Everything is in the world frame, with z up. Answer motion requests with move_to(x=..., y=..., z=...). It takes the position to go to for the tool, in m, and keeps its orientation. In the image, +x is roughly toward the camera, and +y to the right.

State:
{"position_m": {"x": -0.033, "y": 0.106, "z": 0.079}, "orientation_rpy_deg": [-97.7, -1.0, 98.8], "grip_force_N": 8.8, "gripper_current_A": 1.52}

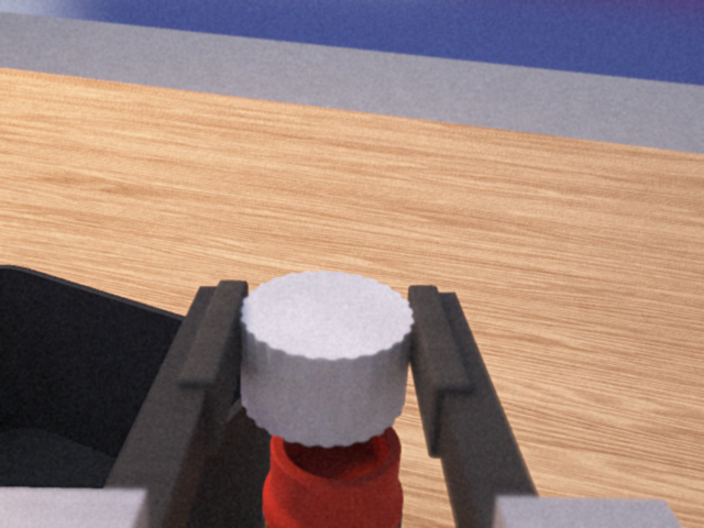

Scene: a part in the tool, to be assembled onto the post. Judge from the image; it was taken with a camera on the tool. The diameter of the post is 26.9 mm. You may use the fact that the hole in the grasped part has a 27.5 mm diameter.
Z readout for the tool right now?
0.079
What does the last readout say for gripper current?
1.52 A
